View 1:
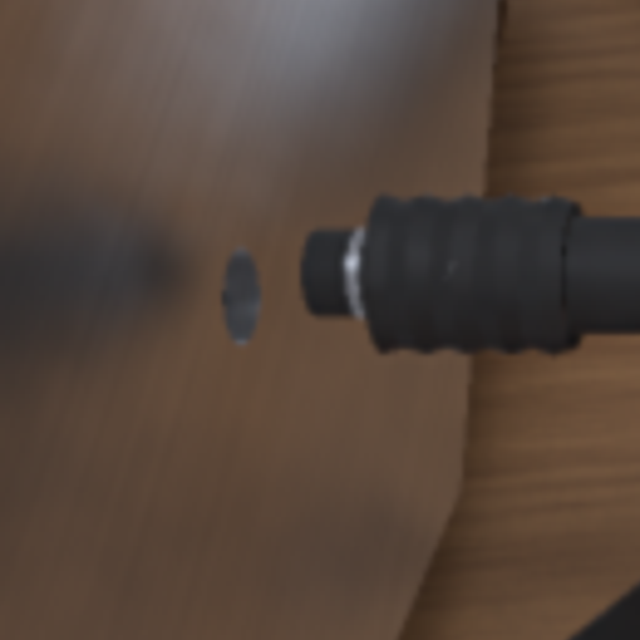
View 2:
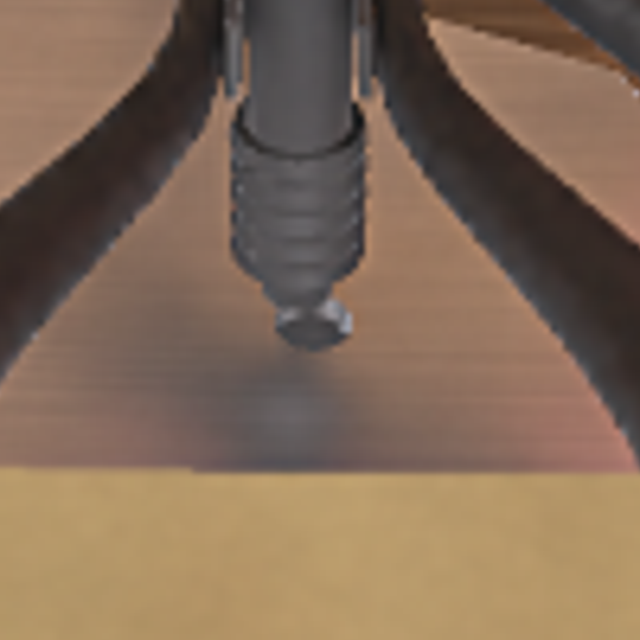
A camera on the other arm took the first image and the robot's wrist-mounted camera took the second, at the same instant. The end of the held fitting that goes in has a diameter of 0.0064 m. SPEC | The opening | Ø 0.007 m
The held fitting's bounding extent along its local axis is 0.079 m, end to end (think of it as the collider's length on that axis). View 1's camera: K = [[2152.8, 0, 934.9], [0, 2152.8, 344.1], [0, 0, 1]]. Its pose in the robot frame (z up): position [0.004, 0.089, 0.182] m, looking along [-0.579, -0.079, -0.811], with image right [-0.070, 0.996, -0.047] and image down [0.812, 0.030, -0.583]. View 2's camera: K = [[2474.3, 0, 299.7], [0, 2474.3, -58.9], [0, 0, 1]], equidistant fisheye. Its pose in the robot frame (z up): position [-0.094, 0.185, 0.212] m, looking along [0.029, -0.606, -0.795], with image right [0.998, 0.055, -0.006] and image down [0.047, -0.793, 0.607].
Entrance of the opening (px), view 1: (241, 297)
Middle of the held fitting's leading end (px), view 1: (313, 273)
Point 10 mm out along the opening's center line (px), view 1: (378, 298)
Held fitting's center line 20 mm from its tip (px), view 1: (591, 275)
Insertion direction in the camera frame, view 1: [-1.00, -0.01, 0.07]
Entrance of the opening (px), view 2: (313, 322)
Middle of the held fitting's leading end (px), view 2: (297, 287)
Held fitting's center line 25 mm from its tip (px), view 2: (299, 60)
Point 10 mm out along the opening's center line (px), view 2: (317, 241)
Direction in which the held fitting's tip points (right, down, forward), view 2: [-0.01, 0.81, 0.58]
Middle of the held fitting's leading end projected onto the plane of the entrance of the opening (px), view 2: (295, 329)
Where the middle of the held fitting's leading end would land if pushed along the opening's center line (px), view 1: (242, 272)
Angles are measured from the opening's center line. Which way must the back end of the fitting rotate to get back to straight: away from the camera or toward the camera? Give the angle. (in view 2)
Toward the camera, 2°
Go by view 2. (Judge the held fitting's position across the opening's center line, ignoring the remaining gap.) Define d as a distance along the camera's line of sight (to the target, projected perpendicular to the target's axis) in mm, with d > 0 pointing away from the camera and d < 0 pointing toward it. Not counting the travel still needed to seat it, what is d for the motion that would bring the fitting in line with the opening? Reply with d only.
1
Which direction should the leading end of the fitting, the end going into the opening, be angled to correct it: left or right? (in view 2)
left
